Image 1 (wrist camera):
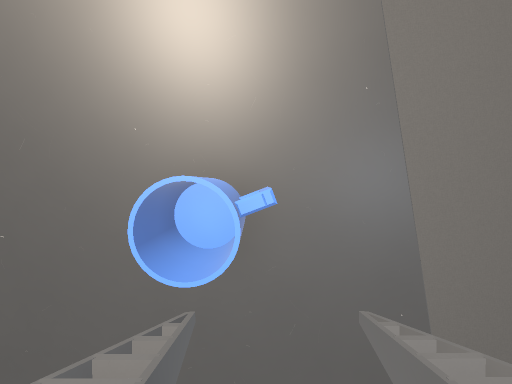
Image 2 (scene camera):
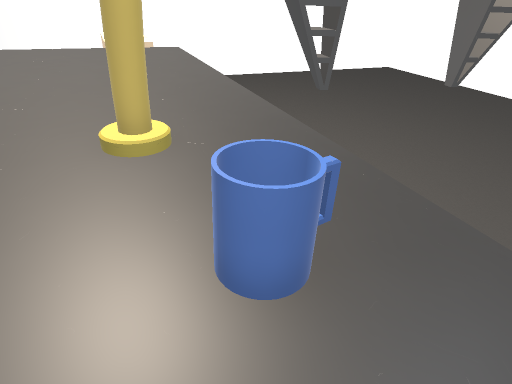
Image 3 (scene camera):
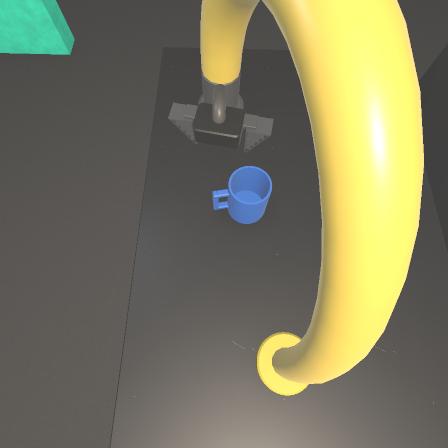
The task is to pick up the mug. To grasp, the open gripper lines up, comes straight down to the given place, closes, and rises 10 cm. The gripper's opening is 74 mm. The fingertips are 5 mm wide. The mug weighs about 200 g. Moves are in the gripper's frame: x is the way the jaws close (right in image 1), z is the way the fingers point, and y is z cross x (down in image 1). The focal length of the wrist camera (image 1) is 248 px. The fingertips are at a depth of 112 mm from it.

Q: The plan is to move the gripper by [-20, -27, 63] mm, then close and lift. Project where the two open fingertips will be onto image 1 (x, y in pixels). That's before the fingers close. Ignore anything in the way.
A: [188, 230] and [294, 230]

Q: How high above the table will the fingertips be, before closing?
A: 76 mm

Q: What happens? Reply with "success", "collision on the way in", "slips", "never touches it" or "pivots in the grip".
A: success

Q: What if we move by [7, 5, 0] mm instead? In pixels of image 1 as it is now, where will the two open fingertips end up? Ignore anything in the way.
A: [211, 328] and [374, 327]

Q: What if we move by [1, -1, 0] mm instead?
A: [196, 315] and [360, 314]
